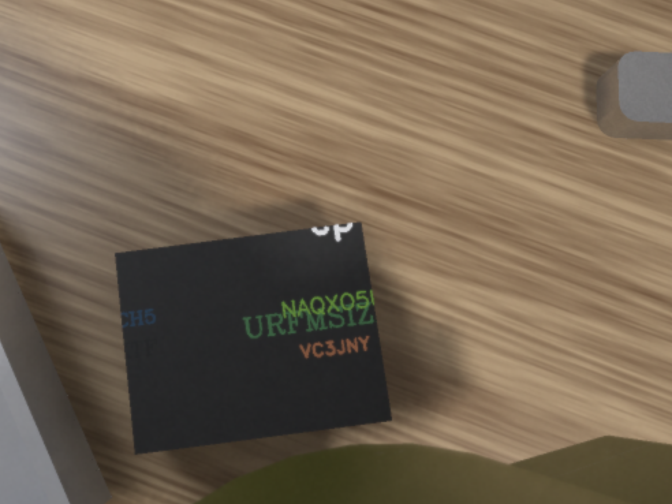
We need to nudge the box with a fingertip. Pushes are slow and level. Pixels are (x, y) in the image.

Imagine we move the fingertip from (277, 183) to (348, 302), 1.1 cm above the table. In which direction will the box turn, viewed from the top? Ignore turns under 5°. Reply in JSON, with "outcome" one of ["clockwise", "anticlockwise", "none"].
{"outcome": "clockwise"}
